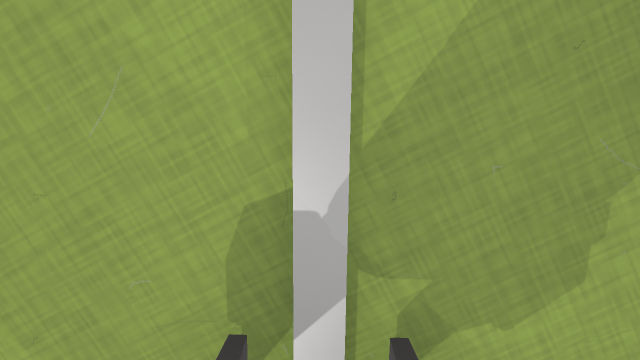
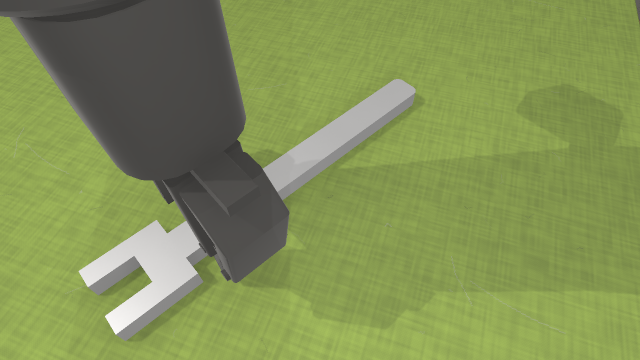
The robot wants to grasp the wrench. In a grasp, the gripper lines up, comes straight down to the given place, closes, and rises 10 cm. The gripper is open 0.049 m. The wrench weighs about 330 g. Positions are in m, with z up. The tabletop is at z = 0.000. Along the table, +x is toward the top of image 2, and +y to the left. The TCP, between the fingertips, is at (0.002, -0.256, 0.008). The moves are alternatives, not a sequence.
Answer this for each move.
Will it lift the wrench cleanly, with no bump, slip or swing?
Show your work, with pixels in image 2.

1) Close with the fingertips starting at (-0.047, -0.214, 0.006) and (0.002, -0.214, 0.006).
Open fingertips: (98, 324) and (130, 225)
Their height above the table: 0.006 m
Way in: a finger hits the wrench at (108, 322).
Answer: No

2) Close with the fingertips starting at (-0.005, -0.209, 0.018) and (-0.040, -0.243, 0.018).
Open fingertips: (105, 226) and (159, 300)
Their height above the table: 0.018 m
Way in: clear.
Between the pads: nothing. They close 0.008 m short of it.
Answer: No
